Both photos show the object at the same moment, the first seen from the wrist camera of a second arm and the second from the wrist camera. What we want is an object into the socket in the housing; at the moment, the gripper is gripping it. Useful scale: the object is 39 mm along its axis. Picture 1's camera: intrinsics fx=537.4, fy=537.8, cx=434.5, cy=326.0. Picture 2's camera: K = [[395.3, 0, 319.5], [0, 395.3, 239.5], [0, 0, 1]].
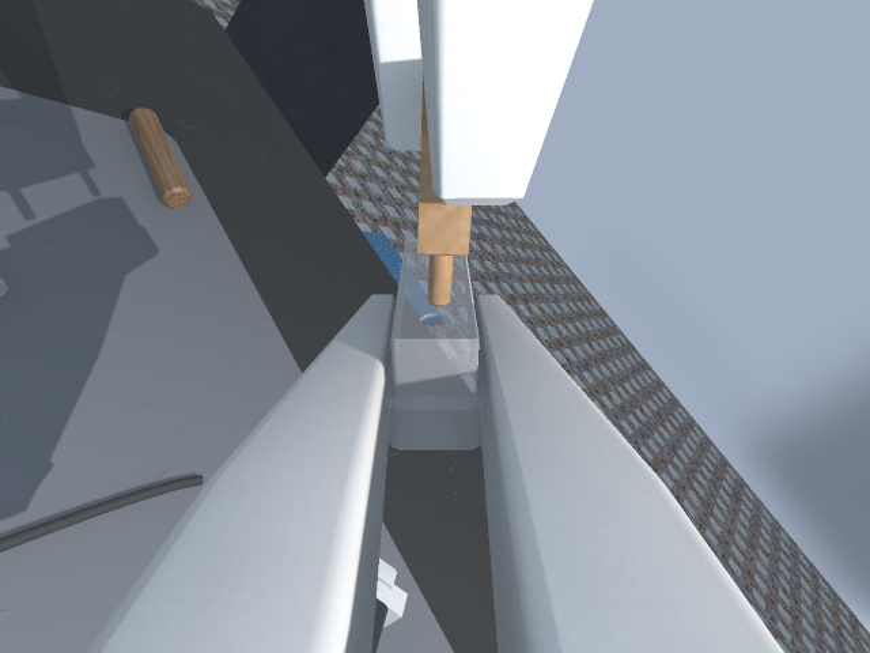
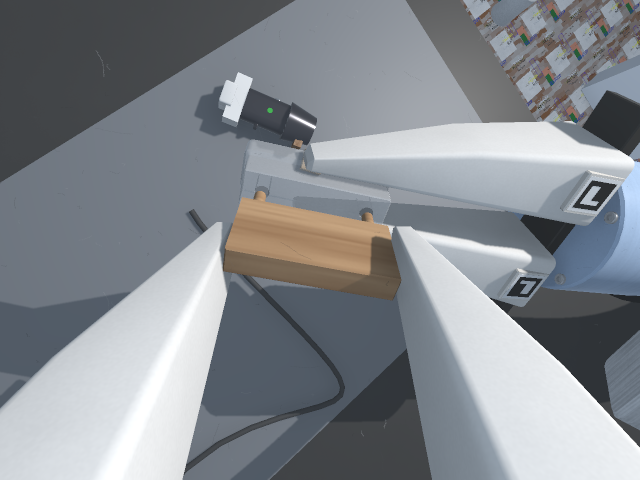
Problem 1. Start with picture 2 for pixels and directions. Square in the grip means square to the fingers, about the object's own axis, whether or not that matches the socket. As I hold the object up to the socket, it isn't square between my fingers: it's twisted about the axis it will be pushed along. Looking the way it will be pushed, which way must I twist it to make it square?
Counterclockwise
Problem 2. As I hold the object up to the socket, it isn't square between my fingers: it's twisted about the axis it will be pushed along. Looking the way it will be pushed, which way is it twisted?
Clockwise
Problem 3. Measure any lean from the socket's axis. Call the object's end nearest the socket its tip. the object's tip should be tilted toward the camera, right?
yes
